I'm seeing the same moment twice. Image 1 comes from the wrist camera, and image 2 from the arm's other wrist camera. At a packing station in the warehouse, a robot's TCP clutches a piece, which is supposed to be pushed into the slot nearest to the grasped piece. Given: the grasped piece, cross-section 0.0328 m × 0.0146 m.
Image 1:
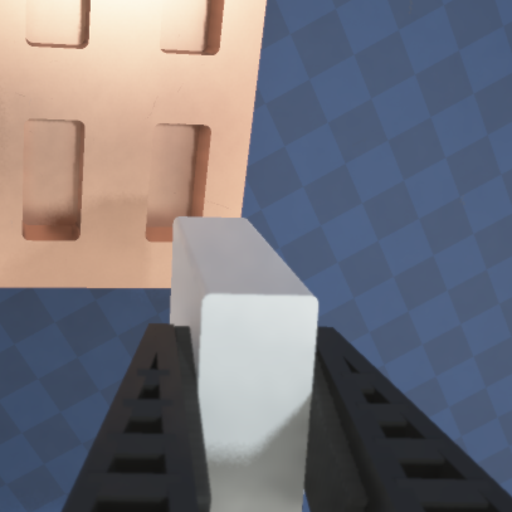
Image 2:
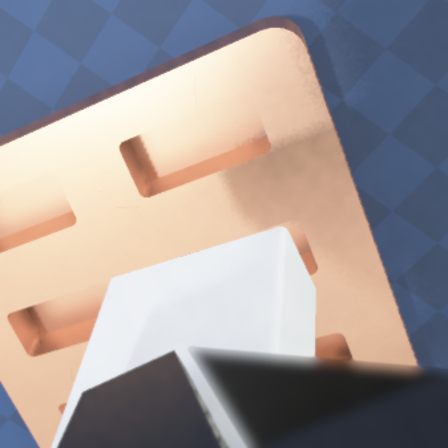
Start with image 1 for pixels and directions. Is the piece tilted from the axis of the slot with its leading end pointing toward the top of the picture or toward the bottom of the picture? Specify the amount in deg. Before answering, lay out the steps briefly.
Leading end at [207, 298]
30 mm back along its center line: [230, 358]
If it were straight, that would be at [254, 378]
The difference has a component of 19.8 px toward the top of the picture
At about 5.65 px/mm, that's 19.8 / 5.65 = 3.5 mm
Its back end leans asin(3.5 / 30) = 7° that way, so its leading end points toward the bottom of the picture
Answer: Down, 7°

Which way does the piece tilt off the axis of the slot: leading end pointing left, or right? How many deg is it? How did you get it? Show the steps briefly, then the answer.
Leading end at [207, 298]
30 mm back along its center line: [230, 358]
If it were straight, that would be at [254, 378]
The difference has a component of 23.9 px left
At about 6.22 px/mm, that's 23.9 / 6.22 = 3.8 mm
Its back end leans asin(3.8 / 30) = 7° that way, so its leading end points right
Answer: Right, 7°

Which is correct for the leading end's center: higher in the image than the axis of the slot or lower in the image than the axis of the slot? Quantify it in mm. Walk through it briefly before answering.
Leading end at [207, 298], slot at [177, 184]
Gap along the axis ≈ 64.0 mm
Pushed straight in, it lands at [152, 203]
Its miss has a component of 18.3 px toward the bottom of the picture
Scale that way ≈ 3.4 px/mm
Offset = 18.3 / 3.4 = 5.4 mm
Answer: Lower, 5.4 mm

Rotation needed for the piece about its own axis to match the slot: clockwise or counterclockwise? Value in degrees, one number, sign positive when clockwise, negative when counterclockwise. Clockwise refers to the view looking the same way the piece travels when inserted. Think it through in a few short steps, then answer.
Across its leading end, its midline runs from [170, 297] to [244, 299]
Matched to the slot, that would run from [170, 296] to [244, 300]
So it's rolled about 2° counterclockwise
Answer: +2

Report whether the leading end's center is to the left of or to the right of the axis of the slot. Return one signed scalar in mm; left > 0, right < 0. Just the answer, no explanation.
+7.2
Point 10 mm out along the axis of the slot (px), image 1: [185, 194]
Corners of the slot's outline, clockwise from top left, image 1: [153, 123], [212, 125], [200, 242], [144, 242]
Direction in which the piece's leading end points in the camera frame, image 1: [0.00, -0.20, 0.98]
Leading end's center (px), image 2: [208, 285]
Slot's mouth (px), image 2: [192, 147]
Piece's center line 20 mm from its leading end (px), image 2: [193, 364]
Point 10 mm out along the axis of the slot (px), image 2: [189, 160]
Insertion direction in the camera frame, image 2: [0.25, -0.48, 0.84]
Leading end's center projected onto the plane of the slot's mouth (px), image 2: [225, 163]

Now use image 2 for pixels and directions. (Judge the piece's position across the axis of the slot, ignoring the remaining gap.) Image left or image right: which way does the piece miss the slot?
Image right

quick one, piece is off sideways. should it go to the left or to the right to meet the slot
to the left
